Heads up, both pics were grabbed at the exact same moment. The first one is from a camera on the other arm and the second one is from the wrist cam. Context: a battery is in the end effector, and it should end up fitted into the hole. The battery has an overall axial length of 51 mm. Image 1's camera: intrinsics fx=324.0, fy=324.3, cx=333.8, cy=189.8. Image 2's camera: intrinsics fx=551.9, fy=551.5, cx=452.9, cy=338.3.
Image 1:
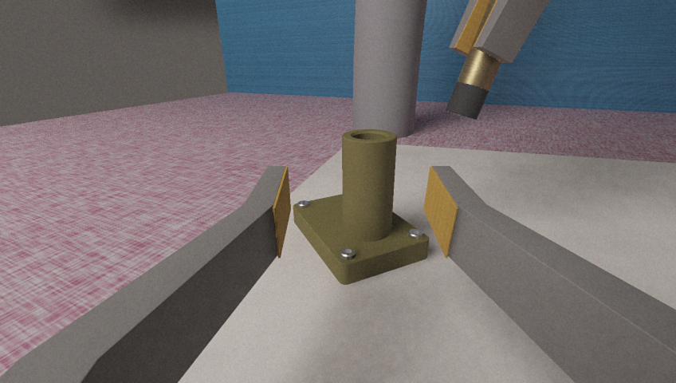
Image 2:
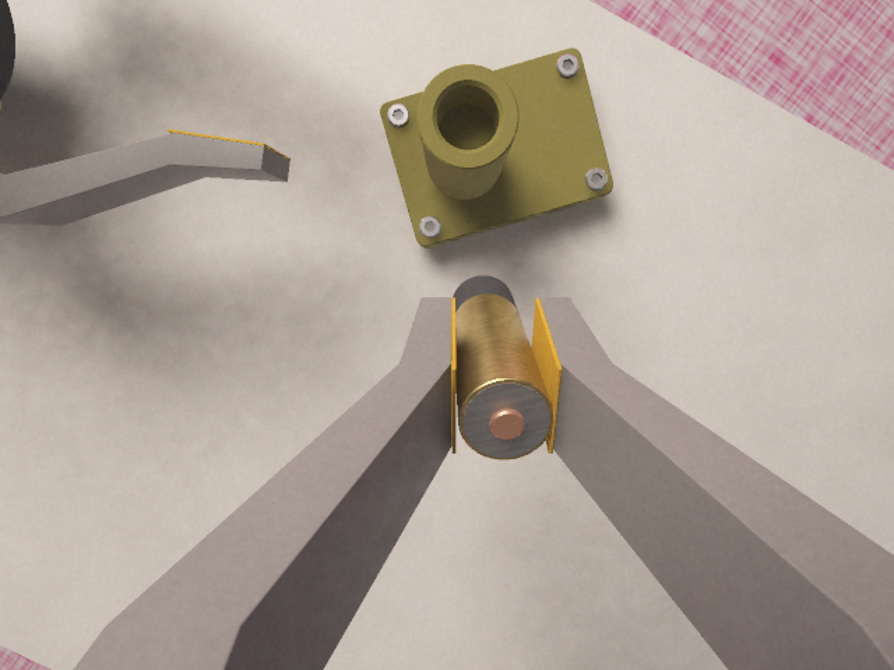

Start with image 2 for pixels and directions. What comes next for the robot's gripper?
Tilt the battery's upper end 18° toward the top of the picture, pivoting on its lower end. Move the battery 3.2 mm left and 43.7 mm toward the top of the picture. Then push it straight in.

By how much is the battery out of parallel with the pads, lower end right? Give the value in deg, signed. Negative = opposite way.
-1
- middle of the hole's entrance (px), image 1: (369, 134)
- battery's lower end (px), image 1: (460, 115)
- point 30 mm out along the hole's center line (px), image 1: (371, 60)
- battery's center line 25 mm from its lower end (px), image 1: (484, 59)
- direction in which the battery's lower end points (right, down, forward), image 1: [-0.29, 0.91, 0.30]
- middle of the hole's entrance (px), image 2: (468, 116)
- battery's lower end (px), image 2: (482, 304)
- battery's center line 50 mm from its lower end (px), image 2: (506, 421)
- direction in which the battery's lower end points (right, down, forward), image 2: [-0.02, -0.40, 0.91]
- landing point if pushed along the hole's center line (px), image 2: (481, 303)
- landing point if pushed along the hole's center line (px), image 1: (458, 128)

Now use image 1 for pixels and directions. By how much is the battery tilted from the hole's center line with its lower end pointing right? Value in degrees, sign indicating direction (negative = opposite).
-16

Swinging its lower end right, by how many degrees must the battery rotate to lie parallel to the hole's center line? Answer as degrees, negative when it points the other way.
16
